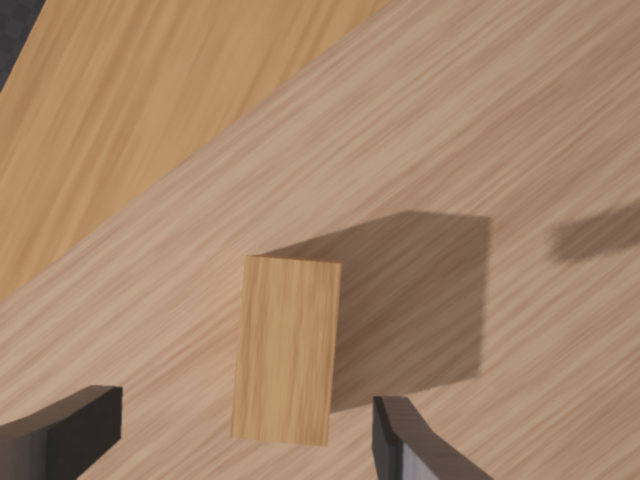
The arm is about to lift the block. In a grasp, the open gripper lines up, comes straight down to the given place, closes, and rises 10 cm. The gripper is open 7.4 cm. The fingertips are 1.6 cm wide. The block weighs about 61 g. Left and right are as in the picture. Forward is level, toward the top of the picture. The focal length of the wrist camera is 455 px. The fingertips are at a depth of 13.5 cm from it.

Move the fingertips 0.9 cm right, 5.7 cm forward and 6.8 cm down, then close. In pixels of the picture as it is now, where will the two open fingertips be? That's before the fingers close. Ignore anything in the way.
(212, 230) and (377, 235)

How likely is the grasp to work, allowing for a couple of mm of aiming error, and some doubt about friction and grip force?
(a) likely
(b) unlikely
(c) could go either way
b

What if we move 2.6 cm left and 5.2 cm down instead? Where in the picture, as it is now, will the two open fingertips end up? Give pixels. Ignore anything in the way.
(118, 366) and (296, 372)

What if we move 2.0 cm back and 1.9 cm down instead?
(148, 451) and (367, 460)

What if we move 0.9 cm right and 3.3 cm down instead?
(186, 380) and (387, 387)

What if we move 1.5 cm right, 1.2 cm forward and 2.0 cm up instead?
(143, 395) and (438, 406)
